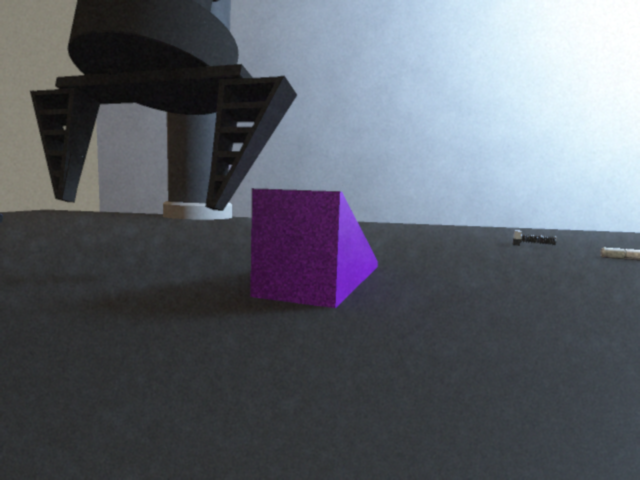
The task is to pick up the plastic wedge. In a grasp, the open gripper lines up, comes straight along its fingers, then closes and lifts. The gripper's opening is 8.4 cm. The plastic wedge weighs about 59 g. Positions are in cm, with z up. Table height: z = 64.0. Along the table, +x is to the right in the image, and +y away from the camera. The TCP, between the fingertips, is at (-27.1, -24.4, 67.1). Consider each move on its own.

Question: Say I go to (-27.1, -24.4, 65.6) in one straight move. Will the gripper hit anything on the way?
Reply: No.

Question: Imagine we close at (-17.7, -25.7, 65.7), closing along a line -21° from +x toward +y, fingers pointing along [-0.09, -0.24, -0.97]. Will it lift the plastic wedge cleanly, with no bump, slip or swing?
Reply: Yes.

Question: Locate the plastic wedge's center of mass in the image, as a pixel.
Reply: (318, 253)

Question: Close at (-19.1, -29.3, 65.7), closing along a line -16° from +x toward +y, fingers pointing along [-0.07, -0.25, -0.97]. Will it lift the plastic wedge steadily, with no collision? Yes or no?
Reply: Yes

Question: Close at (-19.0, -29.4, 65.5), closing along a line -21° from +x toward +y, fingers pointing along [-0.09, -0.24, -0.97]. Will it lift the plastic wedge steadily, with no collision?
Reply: Yes.

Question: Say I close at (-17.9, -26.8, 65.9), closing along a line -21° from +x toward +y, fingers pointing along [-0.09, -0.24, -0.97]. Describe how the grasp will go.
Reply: It's held firmly, and lifts cleanly.

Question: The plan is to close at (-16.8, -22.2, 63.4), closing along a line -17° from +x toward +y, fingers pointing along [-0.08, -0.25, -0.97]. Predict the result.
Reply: A finger hits the table on the way in.

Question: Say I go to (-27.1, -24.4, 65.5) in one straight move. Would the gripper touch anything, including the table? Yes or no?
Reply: No
